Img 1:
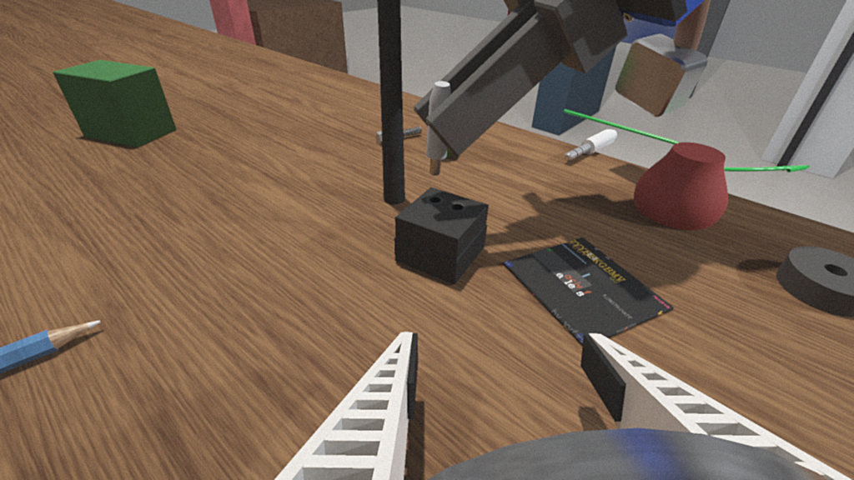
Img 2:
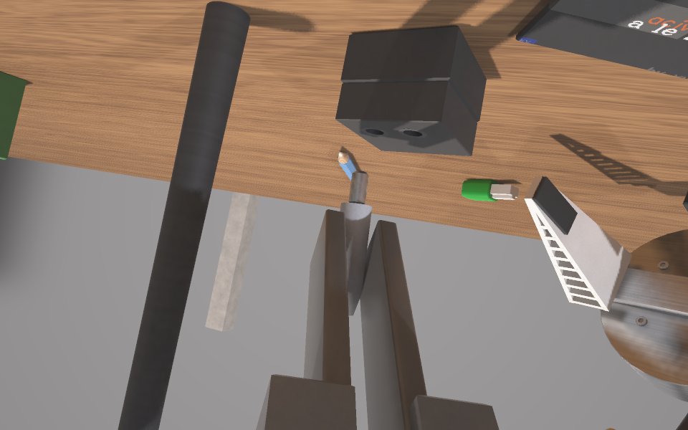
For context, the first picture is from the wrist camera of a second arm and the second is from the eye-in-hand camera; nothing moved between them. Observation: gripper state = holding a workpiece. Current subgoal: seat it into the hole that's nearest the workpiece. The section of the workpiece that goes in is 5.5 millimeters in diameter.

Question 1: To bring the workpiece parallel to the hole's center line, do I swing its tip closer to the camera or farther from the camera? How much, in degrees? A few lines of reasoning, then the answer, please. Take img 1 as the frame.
If it were straight, the workpiece would be seen about 62° from end-on
It's seen about 60° from end-on
Its back end leans 62 - 60 = 2° closer to the camera, so its tip points farther from the camera
Answer: 2° closer
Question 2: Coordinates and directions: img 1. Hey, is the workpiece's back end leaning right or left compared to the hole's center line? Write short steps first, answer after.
Tip at (434, 174)
30 mm back along its center line: (439, 118)
If it were straight, that would be at (436, 117)
The difference has a component of 2.5 px right
At about 2.13 px/mm, that's 2.5 / 2.13 = 1.2 mm
Its back end leans asin(1.2 / 30) = 2° that way, so its tip points left
Answer: Right
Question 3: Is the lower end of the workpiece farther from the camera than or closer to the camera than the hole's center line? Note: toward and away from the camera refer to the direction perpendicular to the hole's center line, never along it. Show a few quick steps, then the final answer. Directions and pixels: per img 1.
Img 1: tip at (434, 174), hole at (434, 199)
Img 2: tip at (360, 171), hole at (374, 131)
Let g be the gap along the axis, d the offset away from img 1's camera, and s the offset to the right in img 1
s ≈ -0.6 mm
In img 1 it looks 13.2 mm out along the axis: 0.86 g + 0.52 d = 13.2
In img 2 it looks -2.1 mm across the axis (right is positive): -0.83 d + 0.56 s = -2.1
Solving: g = 14.1 mm, d = 2.1 mm
Answer: Farther
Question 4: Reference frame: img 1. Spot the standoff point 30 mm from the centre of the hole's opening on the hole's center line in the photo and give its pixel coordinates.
(436, 147)
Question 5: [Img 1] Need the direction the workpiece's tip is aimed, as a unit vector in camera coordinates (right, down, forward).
[-0.06, 0.77, 0.63]
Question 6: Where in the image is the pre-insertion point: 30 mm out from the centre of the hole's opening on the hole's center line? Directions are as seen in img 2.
(358, 221)
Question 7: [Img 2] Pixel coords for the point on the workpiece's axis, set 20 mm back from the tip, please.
(353, 232)
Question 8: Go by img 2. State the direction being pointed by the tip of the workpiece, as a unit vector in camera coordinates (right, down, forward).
[0.13, -0.99, 0.09]
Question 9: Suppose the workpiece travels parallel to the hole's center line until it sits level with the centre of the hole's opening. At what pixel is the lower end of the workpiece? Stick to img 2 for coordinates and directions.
(368, 130)
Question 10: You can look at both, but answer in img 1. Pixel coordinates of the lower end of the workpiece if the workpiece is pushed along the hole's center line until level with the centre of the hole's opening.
(433, 197)
